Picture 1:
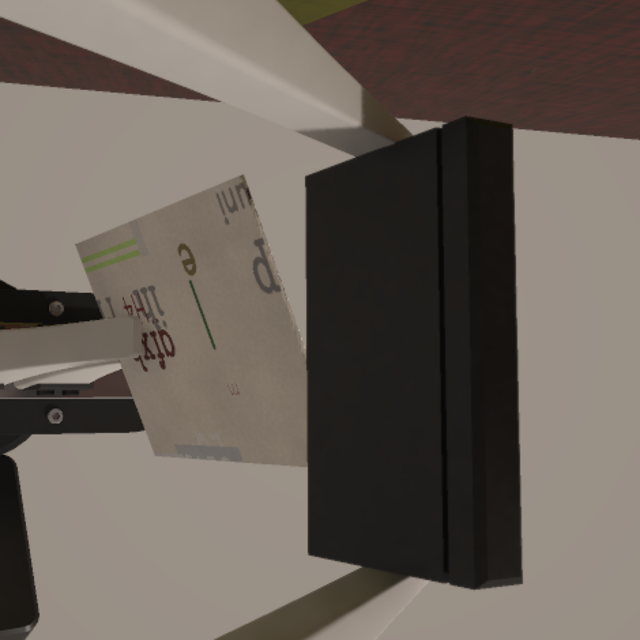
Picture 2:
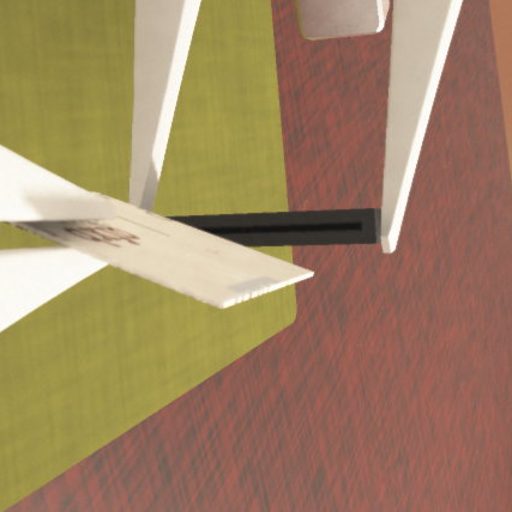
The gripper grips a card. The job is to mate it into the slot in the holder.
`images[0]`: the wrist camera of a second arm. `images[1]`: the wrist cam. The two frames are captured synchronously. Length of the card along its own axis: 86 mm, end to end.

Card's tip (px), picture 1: [294, 324]
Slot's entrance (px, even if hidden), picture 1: [328, 363]
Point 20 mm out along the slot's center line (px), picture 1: [269, 368]
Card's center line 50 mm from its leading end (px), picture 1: [177, 342]
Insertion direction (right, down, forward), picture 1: [0.54, -0.07, -0.84]
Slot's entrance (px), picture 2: [241, 230]
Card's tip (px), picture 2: [200, 232]
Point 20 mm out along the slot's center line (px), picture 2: [221, 231]
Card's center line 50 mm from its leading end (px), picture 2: [130, 235]
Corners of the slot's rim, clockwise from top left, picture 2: [136, 231], [355, 223], [355, 229], [136, 236]
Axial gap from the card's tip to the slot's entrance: 10.9 mm
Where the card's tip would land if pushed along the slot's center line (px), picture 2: [211, 231]
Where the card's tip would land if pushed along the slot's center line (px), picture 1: [327, 319]
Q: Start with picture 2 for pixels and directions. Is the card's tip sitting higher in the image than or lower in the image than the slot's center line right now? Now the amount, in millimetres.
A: Lower, 0.3 mm
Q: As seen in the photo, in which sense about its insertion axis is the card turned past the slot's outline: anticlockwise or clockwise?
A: clockwise
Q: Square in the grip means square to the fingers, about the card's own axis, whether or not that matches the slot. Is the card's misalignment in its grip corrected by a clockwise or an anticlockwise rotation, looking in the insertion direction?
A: Anticlockwise
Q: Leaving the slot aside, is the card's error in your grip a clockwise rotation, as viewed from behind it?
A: Yes
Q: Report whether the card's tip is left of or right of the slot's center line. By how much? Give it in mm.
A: Left, 7.2 mm
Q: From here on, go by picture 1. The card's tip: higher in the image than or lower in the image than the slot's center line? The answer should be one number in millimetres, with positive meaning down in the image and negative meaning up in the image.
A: -7.1
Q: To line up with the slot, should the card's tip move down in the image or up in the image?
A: Down
